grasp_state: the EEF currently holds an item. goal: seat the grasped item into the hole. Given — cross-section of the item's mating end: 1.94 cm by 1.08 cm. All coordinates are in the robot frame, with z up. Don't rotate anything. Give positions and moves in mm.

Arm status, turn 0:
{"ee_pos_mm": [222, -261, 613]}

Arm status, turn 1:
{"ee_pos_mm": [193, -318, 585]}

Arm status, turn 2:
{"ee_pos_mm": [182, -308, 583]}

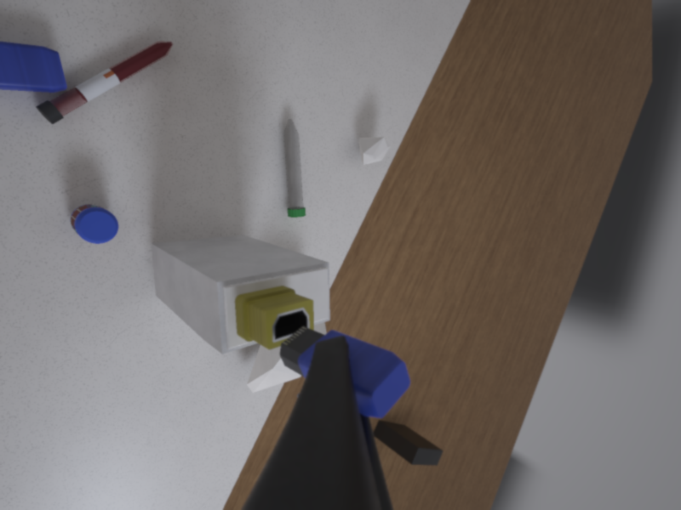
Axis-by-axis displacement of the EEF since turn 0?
[-40, -47, -30]

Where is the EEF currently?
[182, -308, 583]
